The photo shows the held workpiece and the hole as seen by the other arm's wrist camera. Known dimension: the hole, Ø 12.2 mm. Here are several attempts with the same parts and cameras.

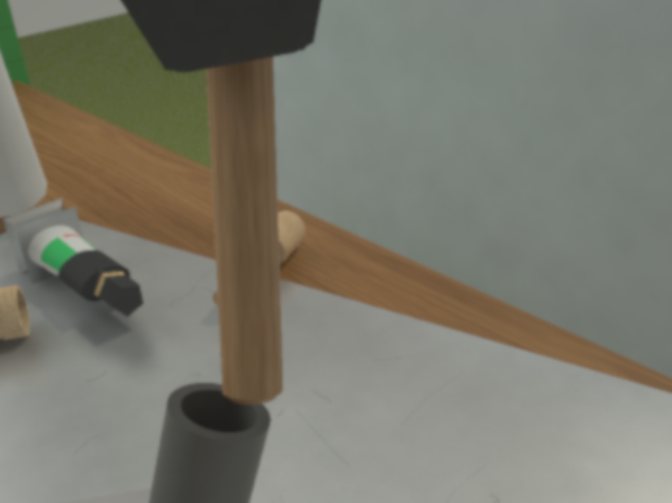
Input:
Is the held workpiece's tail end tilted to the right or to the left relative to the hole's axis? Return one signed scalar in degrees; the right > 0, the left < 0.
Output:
-15
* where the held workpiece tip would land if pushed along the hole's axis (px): (248, 416)

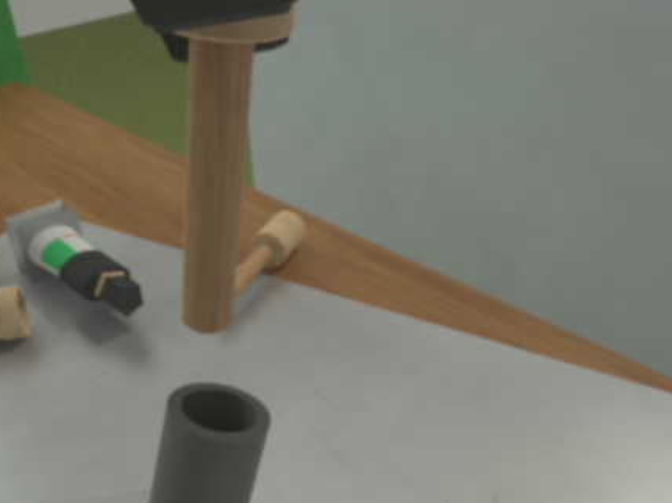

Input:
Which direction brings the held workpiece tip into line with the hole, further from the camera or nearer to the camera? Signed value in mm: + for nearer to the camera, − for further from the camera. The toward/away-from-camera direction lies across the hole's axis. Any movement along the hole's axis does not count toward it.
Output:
25.6

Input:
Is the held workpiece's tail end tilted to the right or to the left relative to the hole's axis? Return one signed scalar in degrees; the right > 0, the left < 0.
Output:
-6
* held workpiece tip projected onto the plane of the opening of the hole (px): (204, 333)

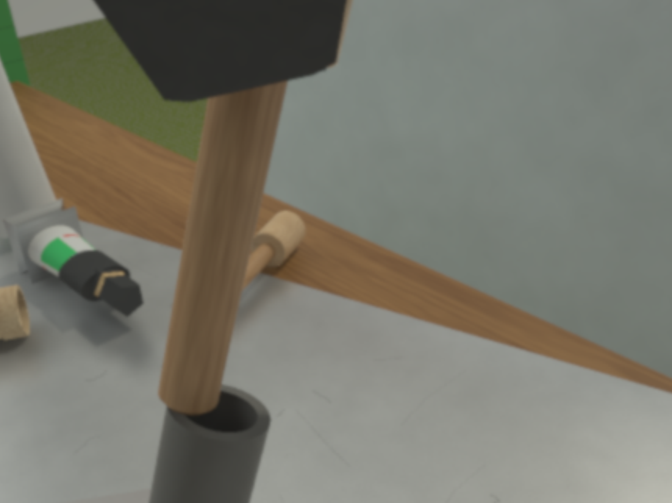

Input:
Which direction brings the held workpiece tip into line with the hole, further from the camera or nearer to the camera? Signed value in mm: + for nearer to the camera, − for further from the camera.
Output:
0.1

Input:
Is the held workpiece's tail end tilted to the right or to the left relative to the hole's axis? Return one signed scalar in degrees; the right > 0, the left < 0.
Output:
0
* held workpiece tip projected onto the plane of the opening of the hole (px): (186, 403)
